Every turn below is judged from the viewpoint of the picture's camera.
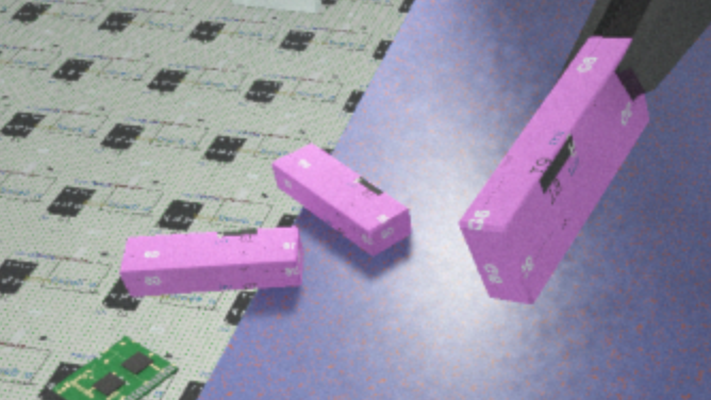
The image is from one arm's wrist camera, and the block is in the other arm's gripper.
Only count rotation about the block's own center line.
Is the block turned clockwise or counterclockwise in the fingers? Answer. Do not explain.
clockwise
